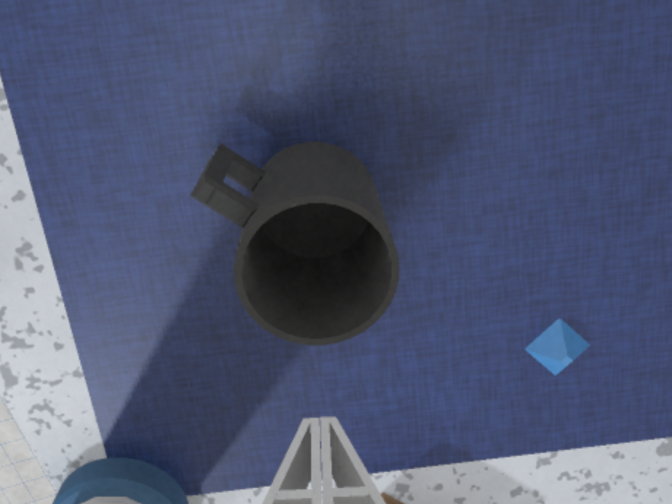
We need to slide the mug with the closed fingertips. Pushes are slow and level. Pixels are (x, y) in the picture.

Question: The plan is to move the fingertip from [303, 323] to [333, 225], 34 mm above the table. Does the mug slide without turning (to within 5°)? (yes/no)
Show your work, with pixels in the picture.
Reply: In the picture, it goes mostly up.
The center of mass is at [305, 222].
The push's line passes right of the center of mass.
Pushing up, right of the center of mass, turns it counterclockwise.
Answer: no
